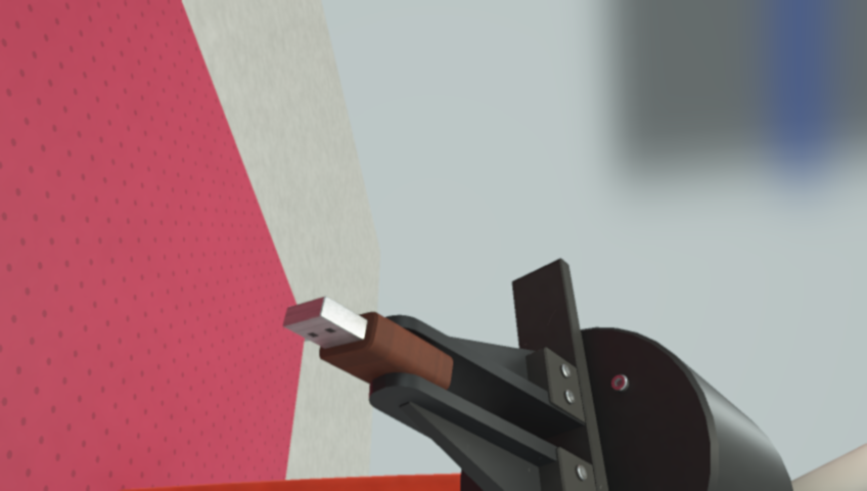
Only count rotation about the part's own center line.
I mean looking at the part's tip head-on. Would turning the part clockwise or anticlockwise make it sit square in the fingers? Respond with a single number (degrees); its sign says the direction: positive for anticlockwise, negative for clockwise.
12.4

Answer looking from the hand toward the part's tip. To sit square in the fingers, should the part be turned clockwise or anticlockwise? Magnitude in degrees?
Clockwise, 12.4 degrees
